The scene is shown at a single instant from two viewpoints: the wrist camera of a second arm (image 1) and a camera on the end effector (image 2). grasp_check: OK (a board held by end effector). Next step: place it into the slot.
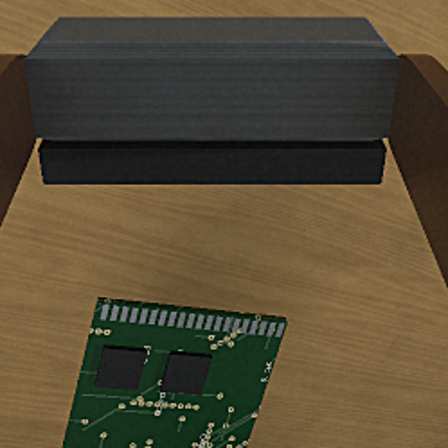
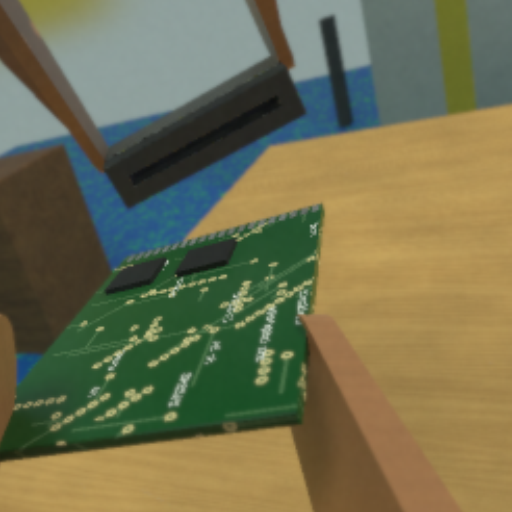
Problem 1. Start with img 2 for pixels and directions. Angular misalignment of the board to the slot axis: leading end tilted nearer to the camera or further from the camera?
Further
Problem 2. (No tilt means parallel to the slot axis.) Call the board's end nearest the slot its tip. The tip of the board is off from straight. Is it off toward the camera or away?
away
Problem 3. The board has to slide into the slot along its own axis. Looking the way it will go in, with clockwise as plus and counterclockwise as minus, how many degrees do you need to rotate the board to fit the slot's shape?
-7°
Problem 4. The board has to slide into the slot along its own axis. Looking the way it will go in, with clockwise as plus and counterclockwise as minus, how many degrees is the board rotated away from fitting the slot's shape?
+7°
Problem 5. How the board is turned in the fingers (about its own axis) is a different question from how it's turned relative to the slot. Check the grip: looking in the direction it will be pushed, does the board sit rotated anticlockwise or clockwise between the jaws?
It sits rotated anticlockwise between the jaws.
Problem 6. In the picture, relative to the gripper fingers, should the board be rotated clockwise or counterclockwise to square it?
It should be rotated clockwise.
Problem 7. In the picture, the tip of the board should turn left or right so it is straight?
left
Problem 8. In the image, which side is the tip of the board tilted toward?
Right
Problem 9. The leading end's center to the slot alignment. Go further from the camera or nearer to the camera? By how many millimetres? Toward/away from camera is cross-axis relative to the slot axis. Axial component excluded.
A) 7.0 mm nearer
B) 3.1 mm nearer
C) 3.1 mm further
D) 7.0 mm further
A
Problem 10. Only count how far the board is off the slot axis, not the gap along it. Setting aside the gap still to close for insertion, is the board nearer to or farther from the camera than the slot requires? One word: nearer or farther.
farther
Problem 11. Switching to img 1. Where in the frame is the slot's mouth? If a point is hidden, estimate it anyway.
(212, 159)
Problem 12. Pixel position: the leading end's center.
(195, 309)
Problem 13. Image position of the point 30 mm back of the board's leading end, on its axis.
(163, 422)
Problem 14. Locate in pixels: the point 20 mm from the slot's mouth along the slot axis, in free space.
(212, 250)
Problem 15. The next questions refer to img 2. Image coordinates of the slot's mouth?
(203, 142)
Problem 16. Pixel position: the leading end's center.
(218, 235)
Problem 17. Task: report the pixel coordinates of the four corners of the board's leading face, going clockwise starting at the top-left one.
(127, 256), (321, 202), (323, 210), (130, 262)
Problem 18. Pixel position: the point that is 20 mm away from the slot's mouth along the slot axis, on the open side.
(210, 164)
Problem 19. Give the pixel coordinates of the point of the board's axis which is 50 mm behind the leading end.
(139, 382)
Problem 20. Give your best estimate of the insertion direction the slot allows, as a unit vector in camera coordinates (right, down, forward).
[-0.01, -0.44, 0.90]
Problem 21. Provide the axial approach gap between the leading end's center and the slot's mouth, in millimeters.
43.0 mm
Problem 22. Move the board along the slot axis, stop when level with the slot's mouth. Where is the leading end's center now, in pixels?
(201, 169)
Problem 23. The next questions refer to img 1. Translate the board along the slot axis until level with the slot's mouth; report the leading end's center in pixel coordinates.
(192, 137)
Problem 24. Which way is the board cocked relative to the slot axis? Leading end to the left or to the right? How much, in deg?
Right, 14°
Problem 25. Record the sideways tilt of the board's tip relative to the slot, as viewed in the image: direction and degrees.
Right, 14°
